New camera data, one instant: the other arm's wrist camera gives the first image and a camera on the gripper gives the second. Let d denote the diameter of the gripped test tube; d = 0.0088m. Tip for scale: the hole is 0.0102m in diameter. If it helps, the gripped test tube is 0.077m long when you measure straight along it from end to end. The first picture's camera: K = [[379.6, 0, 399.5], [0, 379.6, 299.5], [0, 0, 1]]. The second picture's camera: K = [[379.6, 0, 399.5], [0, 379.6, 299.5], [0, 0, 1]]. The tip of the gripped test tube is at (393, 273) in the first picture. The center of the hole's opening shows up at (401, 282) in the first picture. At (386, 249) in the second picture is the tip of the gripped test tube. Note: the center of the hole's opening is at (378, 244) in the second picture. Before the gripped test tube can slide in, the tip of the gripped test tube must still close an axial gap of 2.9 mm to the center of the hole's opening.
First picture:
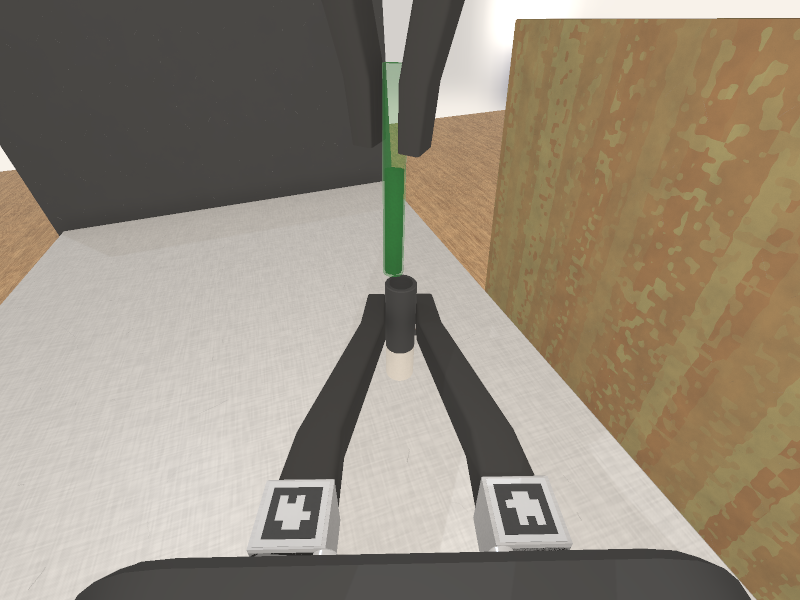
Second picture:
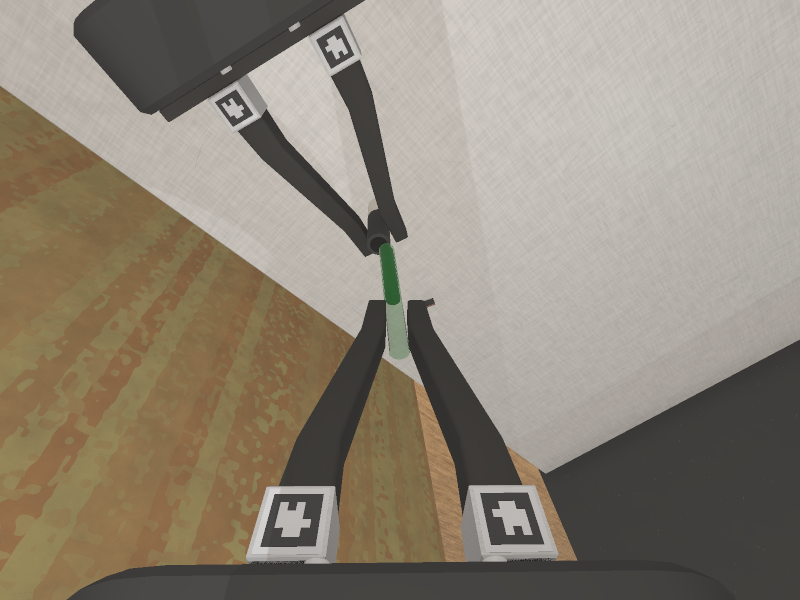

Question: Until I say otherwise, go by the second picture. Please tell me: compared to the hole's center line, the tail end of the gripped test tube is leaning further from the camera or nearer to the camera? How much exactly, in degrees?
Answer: 6.7° further

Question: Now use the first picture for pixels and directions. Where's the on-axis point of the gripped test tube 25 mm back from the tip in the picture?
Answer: (393, 216)

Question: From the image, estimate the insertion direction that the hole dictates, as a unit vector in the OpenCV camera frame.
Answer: [-0.01, 0.80, 0.60]

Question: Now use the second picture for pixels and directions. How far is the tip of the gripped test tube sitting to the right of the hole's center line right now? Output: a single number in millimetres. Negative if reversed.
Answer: 4.4

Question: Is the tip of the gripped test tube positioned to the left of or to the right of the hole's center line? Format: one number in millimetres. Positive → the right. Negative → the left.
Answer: 4.4

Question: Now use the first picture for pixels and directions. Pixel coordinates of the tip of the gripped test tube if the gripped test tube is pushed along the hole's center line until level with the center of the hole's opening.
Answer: (393, 278)

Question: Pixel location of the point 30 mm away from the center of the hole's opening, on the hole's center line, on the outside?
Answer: (402, 217)

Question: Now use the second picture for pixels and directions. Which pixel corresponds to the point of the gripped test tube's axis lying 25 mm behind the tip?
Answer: (389, 276)

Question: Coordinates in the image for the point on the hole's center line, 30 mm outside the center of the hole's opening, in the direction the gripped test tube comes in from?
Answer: (379, 272)

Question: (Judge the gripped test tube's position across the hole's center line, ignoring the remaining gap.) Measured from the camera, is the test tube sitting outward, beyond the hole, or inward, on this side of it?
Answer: Outward

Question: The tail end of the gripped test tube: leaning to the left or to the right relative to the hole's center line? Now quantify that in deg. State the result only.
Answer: 2.6° right

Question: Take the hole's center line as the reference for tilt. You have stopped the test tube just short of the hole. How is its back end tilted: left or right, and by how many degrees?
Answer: Right, 2.6°

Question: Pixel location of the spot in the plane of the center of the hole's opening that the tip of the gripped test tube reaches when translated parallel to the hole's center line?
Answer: (386, 246)

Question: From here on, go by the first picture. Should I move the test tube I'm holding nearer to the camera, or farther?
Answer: I should move it nearer.

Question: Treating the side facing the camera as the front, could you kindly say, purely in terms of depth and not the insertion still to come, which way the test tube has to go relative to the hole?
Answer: Toward the front

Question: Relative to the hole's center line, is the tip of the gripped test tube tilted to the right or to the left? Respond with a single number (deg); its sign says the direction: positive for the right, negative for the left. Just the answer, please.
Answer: -0.3
